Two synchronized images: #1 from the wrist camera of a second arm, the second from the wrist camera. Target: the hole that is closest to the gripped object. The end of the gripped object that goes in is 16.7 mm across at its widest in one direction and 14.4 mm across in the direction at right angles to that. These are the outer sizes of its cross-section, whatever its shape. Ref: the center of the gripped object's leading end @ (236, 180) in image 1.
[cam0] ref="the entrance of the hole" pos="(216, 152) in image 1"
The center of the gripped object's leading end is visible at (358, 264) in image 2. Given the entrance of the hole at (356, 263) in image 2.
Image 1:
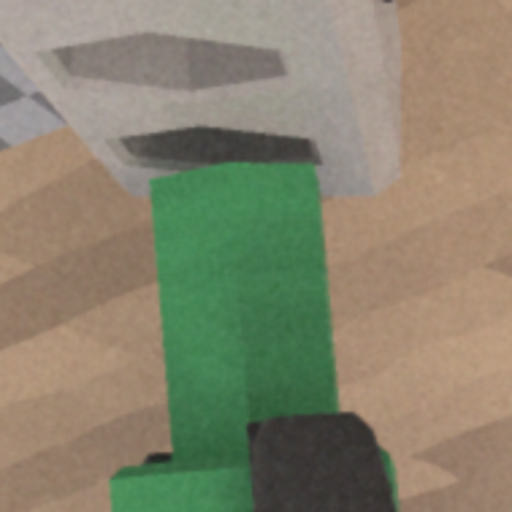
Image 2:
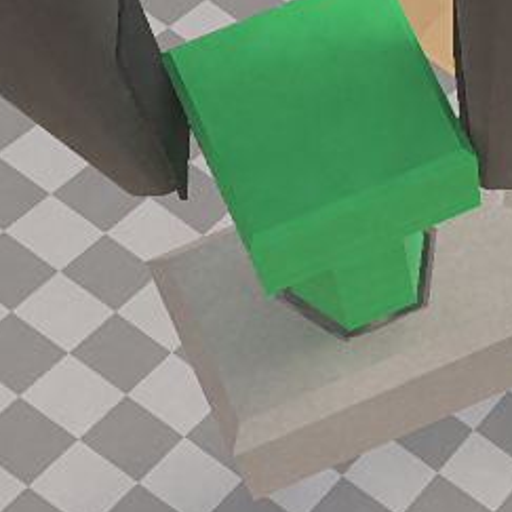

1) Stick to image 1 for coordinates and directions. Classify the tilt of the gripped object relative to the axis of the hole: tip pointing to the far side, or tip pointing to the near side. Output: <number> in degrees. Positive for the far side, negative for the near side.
0
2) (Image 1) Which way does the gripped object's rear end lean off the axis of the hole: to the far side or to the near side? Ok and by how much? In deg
0 degrees
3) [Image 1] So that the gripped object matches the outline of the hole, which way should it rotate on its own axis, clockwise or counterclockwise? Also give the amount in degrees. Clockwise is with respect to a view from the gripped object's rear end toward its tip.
1 degree counterclockwise
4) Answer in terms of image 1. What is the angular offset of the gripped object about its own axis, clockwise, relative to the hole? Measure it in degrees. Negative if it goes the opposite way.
1
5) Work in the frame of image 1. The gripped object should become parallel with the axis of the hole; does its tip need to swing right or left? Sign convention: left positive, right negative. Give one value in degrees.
-5
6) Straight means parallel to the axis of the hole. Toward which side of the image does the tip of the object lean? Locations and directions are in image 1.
Left
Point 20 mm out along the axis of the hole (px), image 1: (214, 375)
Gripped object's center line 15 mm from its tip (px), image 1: (250, 346)
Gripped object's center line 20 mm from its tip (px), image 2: (337, 184)
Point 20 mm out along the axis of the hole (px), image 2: (331, 169)
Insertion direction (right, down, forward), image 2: [0.03, 0.36, 0.93]
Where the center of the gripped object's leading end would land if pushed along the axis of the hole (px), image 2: (361, 275)
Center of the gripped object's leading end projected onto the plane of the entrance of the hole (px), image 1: (236, 153)
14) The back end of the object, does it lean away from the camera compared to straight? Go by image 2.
No
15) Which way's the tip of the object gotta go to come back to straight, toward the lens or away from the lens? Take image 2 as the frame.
Toward
